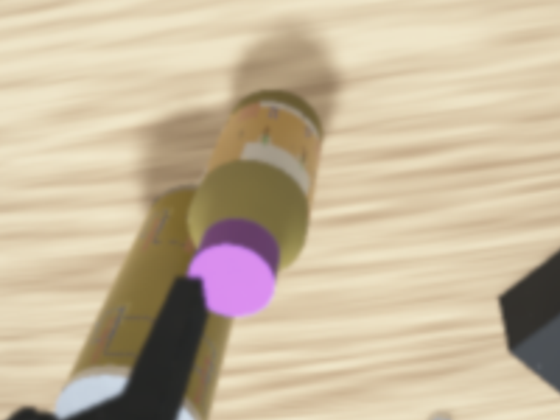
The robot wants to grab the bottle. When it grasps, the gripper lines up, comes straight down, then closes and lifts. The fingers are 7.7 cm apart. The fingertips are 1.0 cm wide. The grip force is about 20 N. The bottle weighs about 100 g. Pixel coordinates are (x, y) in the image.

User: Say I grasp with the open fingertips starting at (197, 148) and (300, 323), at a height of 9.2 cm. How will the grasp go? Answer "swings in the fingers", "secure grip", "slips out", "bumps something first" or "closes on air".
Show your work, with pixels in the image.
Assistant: Way in: clear.
The fingers overlap it by 2.2 cm from their tips.
Width at the pads: 2.9 cm
Once gripped, the pads press on it about 25° from head-on.
Weight: about 100 g
Center of mass: (258, 188), 0.4 cm horizontally from the middle of where it's gripped
The pads can hold that.
Answer: secure grip
